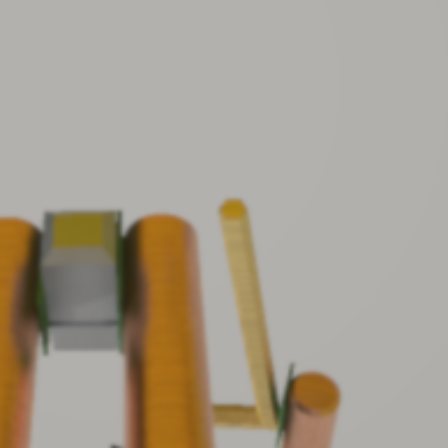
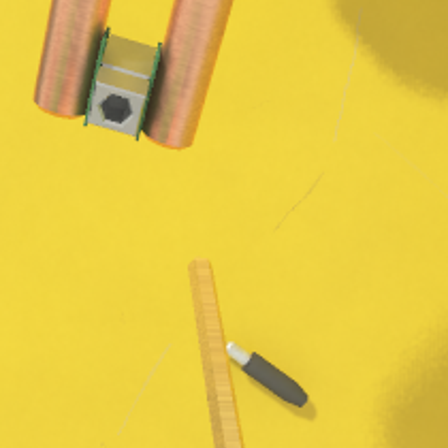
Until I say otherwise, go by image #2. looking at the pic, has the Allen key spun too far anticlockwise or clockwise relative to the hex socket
anticlockwise
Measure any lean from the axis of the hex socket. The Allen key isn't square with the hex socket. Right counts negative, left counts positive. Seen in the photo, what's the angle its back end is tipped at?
-9°
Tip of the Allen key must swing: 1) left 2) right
2
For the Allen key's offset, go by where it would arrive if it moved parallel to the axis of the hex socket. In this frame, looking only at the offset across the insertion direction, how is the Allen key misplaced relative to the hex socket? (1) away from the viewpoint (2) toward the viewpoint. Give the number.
1
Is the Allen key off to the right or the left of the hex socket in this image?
The right
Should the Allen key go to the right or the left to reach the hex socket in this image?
The left
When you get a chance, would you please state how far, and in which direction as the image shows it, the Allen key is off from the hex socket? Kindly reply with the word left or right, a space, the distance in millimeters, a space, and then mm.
right 20.7 mm
